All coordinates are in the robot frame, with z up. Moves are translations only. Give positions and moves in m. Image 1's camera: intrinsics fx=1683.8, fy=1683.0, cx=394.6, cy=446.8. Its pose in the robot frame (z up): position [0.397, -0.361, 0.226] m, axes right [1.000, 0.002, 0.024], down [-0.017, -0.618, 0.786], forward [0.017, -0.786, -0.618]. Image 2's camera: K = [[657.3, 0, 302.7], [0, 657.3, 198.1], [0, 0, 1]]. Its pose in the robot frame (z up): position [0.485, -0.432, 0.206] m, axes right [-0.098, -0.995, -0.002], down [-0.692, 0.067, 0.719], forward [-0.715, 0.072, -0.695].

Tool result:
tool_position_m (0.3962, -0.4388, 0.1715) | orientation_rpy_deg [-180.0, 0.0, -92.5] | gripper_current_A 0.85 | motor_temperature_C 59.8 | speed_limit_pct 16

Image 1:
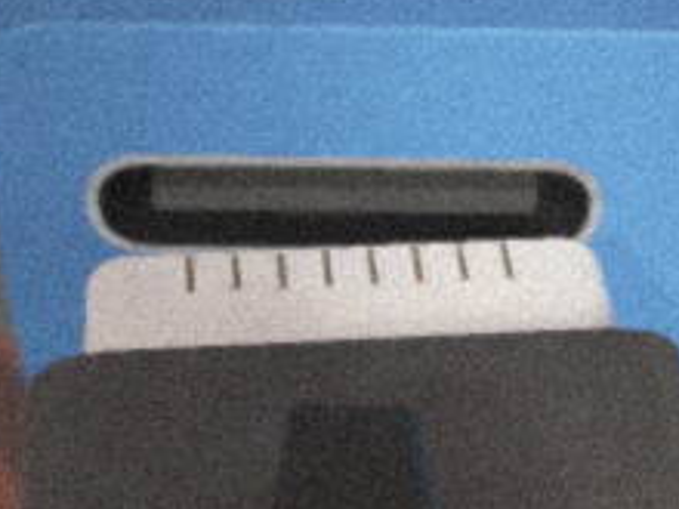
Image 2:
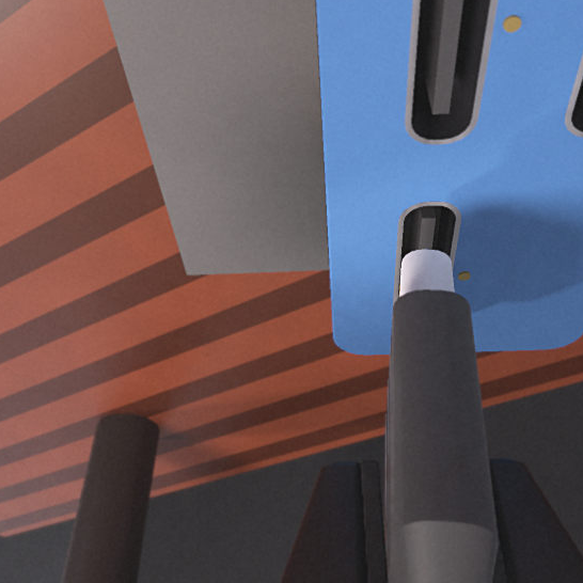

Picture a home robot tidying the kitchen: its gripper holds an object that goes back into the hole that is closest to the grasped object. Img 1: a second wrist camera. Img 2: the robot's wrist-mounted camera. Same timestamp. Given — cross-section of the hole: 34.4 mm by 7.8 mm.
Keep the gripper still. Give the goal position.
(0.3962, -0.4388, 0.1715)

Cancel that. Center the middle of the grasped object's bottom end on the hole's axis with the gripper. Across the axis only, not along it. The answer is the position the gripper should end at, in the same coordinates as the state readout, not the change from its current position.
(0.3962, -0.4404, 0.1715)
